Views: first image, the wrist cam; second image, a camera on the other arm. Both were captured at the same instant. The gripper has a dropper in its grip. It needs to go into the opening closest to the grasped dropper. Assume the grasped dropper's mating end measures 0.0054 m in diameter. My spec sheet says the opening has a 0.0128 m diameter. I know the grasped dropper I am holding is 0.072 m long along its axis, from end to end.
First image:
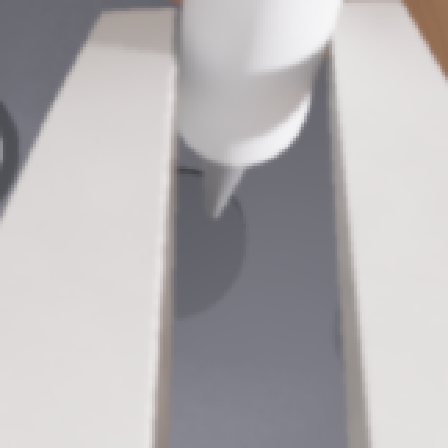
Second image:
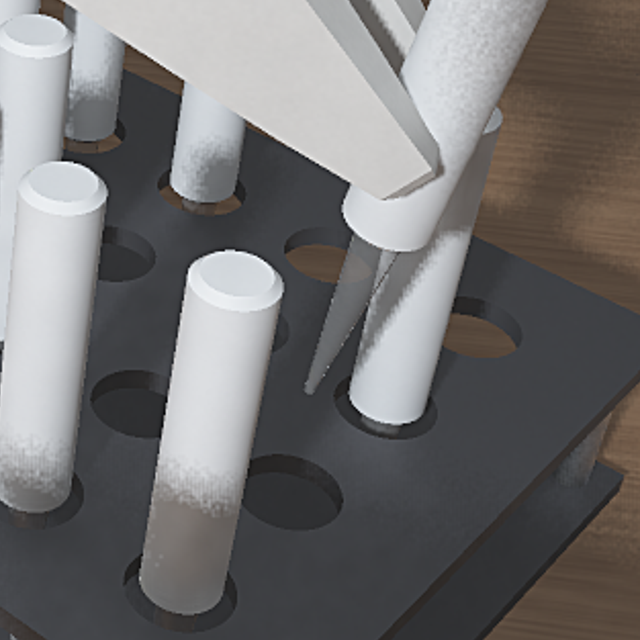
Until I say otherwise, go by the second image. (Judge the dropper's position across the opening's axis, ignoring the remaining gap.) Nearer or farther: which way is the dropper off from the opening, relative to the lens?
Nearer

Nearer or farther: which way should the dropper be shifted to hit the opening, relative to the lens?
Farther

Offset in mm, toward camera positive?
4 mm

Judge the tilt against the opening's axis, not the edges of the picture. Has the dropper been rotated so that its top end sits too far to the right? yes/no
yes

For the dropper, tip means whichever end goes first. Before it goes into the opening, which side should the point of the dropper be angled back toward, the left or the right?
It should be angled back toward the right.

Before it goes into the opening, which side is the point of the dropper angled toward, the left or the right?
It's angled toward the left.

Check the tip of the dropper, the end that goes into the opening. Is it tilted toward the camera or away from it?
Away from it

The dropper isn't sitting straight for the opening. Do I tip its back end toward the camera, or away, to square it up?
Away

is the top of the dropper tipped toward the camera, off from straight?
yes
